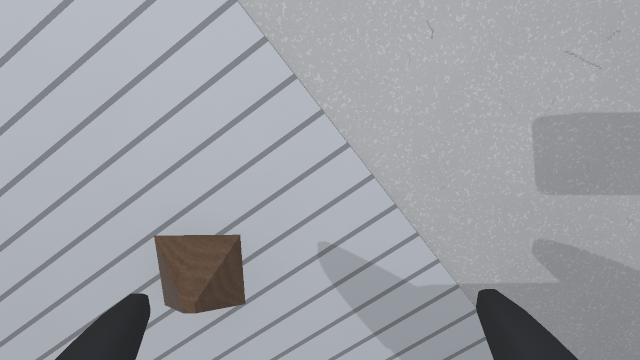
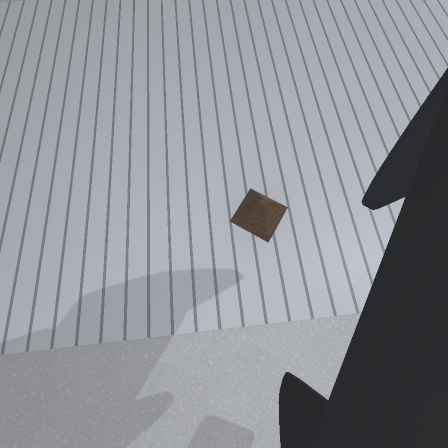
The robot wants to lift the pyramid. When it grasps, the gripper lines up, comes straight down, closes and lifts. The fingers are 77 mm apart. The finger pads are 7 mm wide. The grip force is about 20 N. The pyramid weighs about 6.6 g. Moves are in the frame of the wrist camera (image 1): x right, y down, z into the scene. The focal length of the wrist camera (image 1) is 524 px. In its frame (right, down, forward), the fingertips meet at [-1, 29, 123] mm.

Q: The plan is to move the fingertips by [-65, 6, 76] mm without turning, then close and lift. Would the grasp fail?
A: Yes

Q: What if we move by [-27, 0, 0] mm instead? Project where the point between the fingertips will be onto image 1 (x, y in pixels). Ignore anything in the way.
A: [199, 301]

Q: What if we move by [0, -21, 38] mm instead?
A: [315, 204]

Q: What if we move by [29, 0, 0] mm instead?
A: [436, 301]

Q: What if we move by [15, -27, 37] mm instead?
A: [364, 185]
